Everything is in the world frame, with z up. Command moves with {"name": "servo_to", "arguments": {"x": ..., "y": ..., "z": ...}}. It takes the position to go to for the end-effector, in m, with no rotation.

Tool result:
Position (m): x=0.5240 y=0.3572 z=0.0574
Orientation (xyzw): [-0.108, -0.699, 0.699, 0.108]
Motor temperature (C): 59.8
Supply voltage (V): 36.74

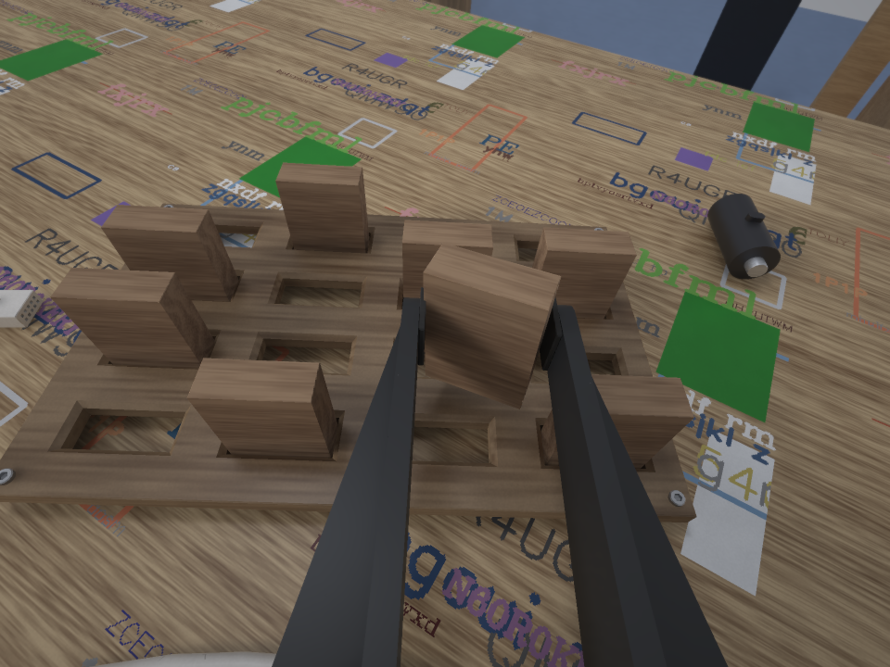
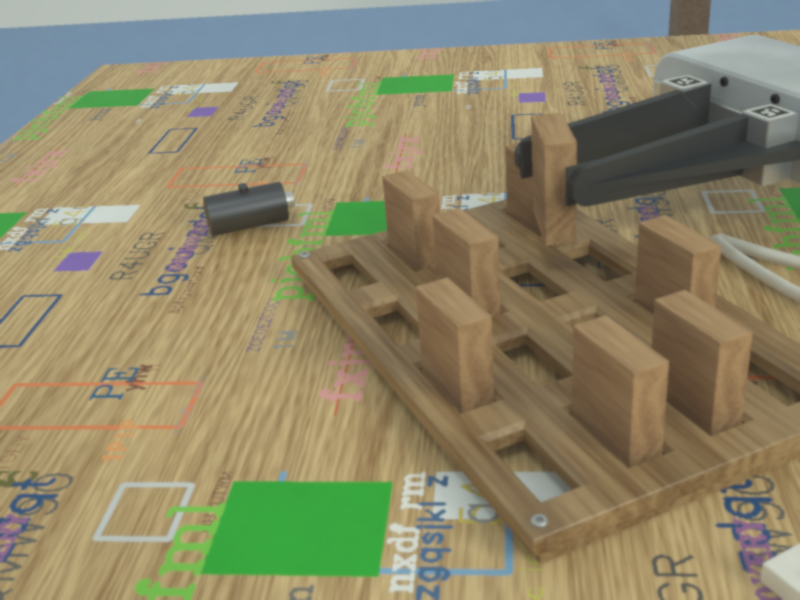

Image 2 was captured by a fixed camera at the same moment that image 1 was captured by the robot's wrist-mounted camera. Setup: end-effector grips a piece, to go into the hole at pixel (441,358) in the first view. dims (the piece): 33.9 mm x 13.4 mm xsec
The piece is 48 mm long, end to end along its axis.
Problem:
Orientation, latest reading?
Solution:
[-0.108, -0.699, 0.699, 0.108]
